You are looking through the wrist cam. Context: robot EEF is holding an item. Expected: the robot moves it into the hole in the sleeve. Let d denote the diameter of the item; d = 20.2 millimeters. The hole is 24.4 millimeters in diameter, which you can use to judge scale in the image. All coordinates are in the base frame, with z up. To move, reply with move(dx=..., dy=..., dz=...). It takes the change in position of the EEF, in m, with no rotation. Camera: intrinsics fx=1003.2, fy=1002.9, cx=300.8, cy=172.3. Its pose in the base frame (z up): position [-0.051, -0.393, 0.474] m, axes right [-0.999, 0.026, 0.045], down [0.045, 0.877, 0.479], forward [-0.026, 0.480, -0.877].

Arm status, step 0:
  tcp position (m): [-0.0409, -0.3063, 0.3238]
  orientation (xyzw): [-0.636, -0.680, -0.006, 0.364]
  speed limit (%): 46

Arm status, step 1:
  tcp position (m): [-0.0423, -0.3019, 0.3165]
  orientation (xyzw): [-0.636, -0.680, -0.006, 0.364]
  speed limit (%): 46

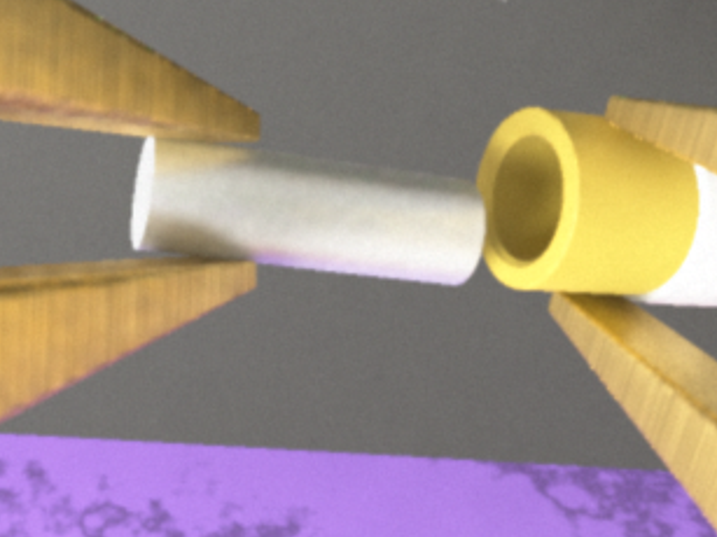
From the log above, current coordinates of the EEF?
[-0.0423, -0.3019, 0.3165]

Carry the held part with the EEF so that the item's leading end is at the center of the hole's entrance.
move(dx=-0.0118, dy=-0.0060, dz=-0.0018)

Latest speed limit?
46%

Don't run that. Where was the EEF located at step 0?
[-0.0409, -0.3063, 0.3238]

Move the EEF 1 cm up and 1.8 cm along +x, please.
move(dx=0.0180, dy=0.0000, dz=0.0100)
